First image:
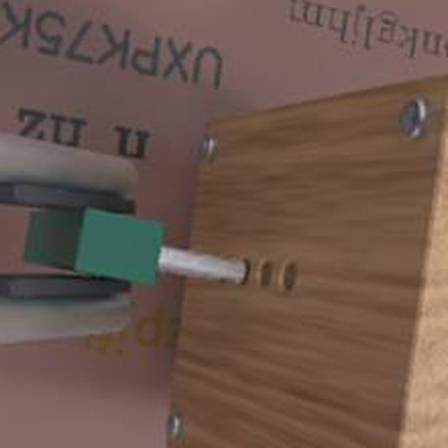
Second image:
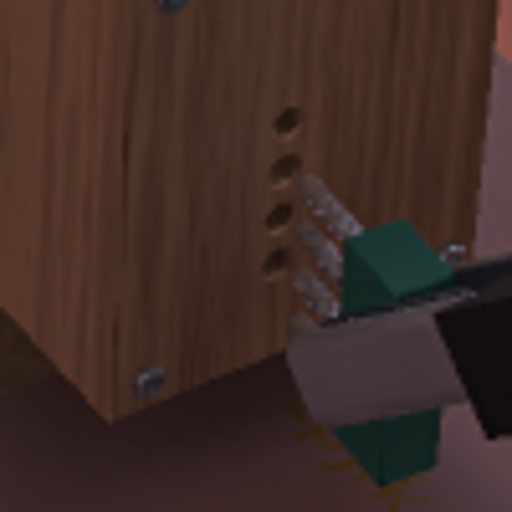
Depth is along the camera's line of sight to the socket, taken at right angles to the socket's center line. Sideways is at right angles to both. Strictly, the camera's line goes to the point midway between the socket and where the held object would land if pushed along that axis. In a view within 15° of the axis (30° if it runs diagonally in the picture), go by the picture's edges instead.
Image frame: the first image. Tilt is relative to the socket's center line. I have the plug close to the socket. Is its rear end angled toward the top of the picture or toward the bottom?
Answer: Top
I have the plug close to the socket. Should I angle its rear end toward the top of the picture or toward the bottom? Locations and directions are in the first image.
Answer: Bottom
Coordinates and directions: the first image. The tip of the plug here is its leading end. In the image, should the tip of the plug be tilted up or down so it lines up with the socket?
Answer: up
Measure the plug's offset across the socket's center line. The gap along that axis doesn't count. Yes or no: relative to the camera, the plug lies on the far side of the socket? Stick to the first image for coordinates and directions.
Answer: Yes
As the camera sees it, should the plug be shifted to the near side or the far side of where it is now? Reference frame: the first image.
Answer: the near side
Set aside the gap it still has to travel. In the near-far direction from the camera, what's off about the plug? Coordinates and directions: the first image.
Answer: It's too far from the camera.
